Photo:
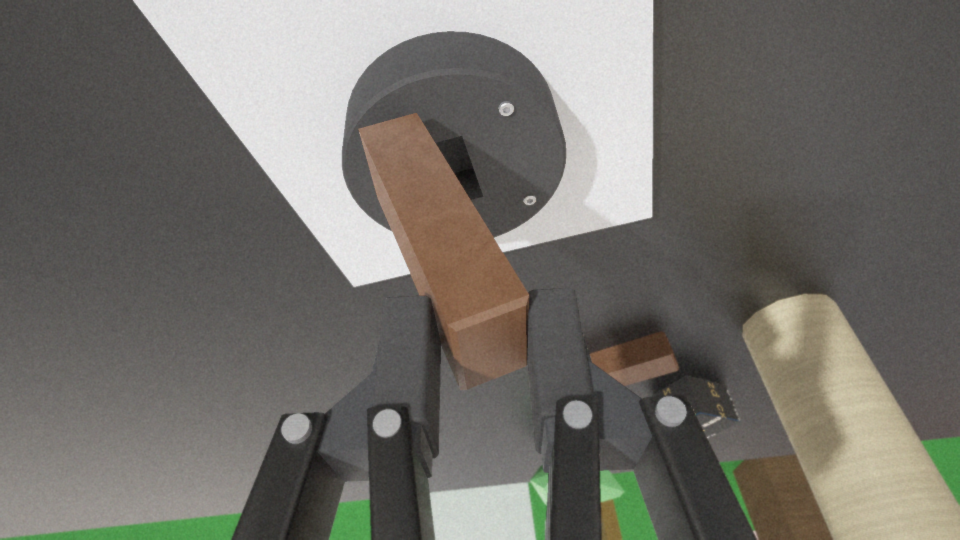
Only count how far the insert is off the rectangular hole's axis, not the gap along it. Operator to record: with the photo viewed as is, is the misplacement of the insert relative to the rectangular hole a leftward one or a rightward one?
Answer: Leftward
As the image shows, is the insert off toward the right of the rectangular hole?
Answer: No
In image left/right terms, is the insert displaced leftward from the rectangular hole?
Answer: Yes
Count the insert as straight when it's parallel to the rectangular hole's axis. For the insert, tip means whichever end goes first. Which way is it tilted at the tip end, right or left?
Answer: left
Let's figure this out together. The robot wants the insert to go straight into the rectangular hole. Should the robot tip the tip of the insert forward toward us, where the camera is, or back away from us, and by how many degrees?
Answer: Forward toward us, 6 degrees.
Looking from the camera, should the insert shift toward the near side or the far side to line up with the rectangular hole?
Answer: Far side
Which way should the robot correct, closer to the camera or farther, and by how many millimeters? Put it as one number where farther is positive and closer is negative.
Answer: +14 mm
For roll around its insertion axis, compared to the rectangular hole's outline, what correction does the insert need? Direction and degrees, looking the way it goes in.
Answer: Counterclockwise 11°
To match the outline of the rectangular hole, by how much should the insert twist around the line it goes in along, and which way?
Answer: Anticlockwise, 11°.
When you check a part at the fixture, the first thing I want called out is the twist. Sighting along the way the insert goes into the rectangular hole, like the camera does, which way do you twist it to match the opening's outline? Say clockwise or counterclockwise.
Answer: counterclockwise
